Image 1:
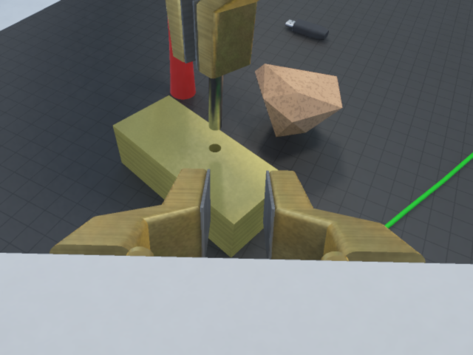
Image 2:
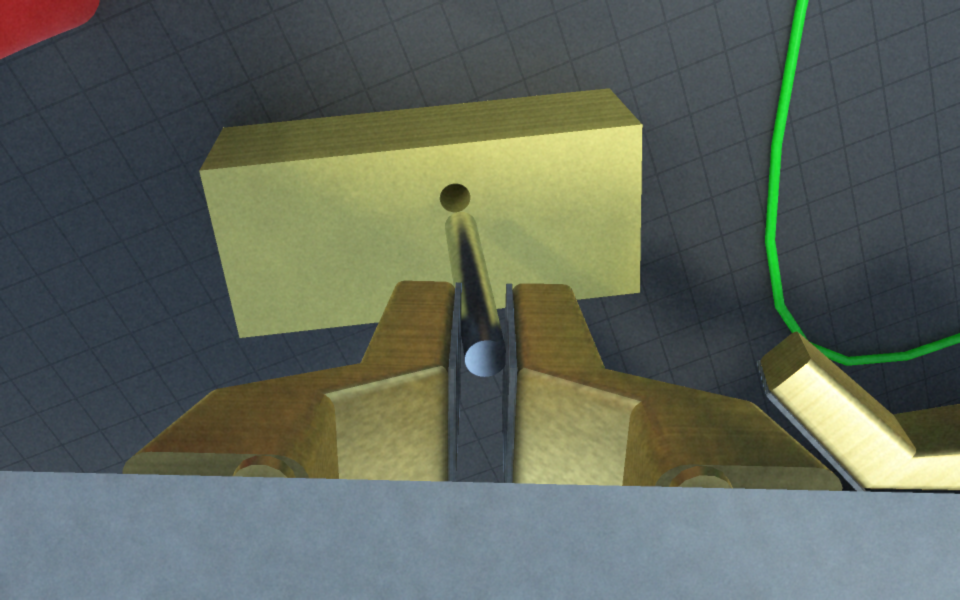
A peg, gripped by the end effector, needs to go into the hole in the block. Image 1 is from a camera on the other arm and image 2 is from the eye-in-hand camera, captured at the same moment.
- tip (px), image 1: (215, 126)
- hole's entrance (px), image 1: (215, 148)
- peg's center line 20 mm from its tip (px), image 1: (215, 86)
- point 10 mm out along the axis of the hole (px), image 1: (215, 131)
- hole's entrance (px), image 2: (455, 198)
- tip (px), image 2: (460, 226)
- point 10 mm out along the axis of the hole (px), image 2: (459, 219)
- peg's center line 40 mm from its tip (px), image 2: (485, 352)
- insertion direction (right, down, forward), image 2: [-0.09, -0.46, 0.88]
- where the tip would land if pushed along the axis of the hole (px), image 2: (455, 198)
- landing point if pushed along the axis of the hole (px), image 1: (214, 148)
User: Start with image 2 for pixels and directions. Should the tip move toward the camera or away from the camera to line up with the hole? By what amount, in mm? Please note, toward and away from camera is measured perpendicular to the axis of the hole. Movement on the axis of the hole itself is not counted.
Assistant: toward, 0.1 mm
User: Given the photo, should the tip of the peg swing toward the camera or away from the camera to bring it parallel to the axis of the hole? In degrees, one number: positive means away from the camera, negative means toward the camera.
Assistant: 0
